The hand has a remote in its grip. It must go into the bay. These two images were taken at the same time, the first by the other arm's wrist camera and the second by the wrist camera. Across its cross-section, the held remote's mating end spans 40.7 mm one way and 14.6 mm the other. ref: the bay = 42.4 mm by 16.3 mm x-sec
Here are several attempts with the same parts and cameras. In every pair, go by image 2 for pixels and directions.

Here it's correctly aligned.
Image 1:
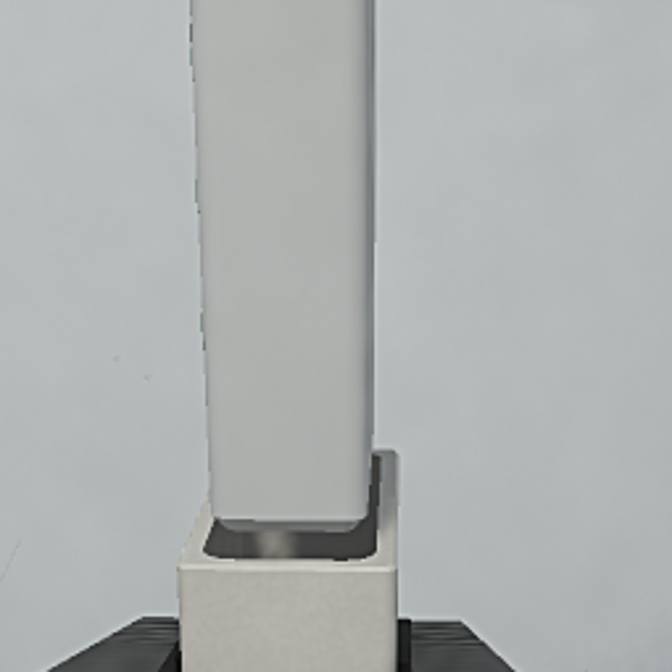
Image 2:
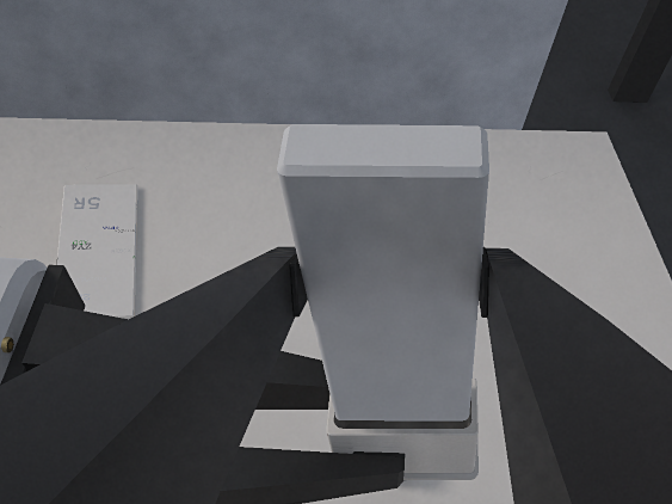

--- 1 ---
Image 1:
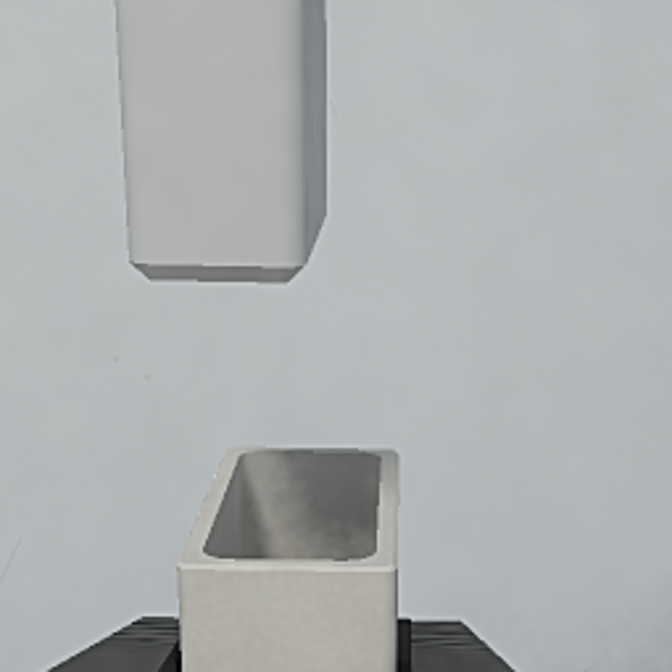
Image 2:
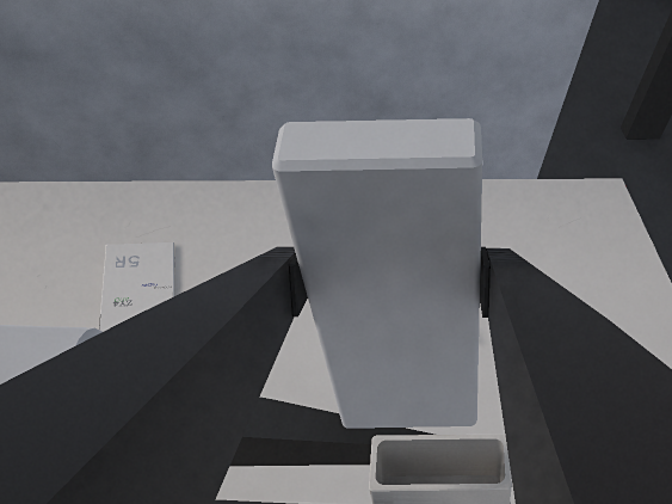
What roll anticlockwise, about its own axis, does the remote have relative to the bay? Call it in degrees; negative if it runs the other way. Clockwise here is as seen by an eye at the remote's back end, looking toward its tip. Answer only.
0
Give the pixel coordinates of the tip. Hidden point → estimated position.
[410, 408]
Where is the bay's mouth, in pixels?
[440, 461]
